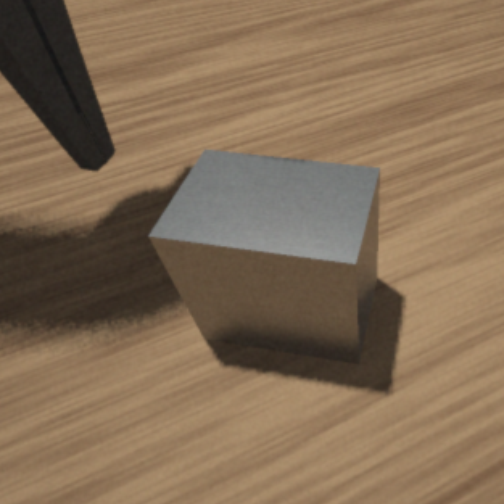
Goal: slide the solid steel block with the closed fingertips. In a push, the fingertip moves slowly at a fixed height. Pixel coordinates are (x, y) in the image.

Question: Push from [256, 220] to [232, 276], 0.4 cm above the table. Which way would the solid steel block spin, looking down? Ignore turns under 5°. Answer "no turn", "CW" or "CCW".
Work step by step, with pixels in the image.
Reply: In the image, it goes mostly down.
The center of mass is at [284, 260]. Projected to the push's height, it's at [293, 301].
The push's line passes left of the center of mass.
Pushing down, left of the center of mass, turns it counterclockwise.
Answer: CCW
